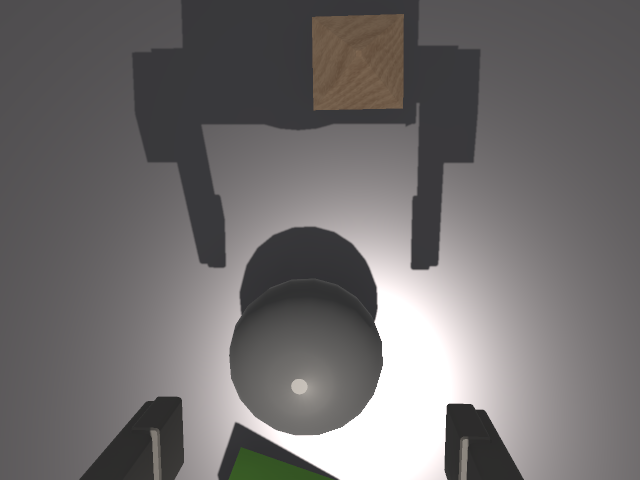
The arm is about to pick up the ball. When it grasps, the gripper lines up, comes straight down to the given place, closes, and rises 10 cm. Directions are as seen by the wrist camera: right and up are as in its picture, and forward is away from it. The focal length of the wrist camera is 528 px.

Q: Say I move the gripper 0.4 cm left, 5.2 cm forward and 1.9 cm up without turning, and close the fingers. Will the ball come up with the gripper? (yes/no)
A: yes
